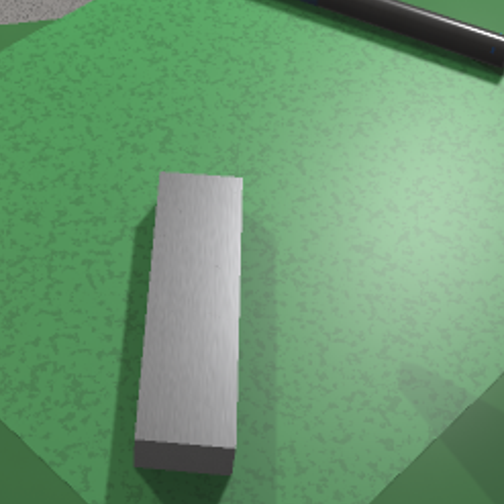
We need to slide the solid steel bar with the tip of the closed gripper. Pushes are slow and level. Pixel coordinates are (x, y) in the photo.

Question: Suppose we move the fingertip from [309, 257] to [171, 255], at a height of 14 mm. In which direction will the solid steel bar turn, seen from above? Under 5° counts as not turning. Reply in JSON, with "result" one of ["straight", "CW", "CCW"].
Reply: {"result": "CCW"}
